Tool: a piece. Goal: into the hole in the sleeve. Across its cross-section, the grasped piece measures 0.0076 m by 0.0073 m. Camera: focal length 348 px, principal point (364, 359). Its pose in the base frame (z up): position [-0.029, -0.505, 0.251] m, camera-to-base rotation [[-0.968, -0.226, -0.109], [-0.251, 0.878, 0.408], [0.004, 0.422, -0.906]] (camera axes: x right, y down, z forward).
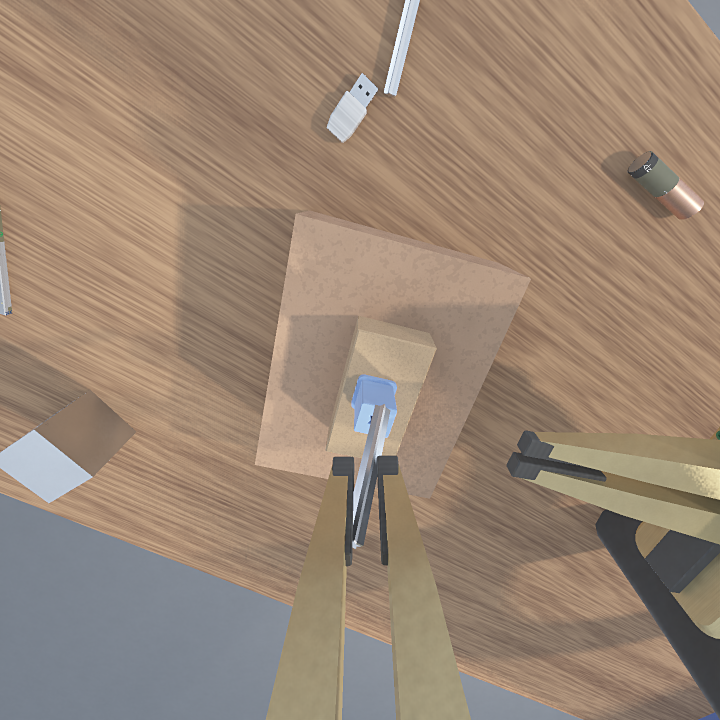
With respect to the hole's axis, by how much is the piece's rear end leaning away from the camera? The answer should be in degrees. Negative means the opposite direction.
+16
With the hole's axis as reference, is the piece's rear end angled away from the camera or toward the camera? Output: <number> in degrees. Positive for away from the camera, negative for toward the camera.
+16
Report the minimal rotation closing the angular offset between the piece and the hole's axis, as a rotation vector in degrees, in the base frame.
[19, -8, 0]
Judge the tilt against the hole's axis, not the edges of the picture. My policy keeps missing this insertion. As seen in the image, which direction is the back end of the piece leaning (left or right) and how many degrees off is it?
Left, 13 degrees
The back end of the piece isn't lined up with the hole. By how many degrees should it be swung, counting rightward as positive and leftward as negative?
+13°
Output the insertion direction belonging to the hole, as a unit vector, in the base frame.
[0.00, 0.00, -1.00]
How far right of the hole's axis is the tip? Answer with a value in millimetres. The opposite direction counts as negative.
+3.8
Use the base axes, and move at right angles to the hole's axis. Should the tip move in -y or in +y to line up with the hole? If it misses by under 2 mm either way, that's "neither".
+y
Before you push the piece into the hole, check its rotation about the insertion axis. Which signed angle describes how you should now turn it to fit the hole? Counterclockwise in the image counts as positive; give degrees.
-16°
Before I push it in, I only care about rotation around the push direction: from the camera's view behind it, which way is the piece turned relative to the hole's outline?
Counterclockwise
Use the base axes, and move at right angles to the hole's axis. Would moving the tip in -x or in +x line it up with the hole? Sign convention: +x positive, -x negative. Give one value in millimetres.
-0.6
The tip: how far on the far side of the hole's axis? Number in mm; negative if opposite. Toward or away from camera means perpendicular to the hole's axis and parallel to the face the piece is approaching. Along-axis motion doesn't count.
-13.1
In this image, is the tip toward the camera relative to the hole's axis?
Yes
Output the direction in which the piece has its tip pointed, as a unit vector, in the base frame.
[-0.13, -0.33, -0.94]
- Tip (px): (382, 408)
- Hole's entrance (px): (375, 421)
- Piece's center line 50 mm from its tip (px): (358, 512)
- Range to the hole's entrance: 17.9 cm
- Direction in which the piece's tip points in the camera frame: [0.21, -0.65, 0.73]
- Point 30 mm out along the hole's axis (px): (377, 461)
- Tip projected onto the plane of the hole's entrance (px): (381, 398)
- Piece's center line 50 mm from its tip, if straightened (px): (389, 489)
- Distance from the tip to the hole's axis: 13.6 mm
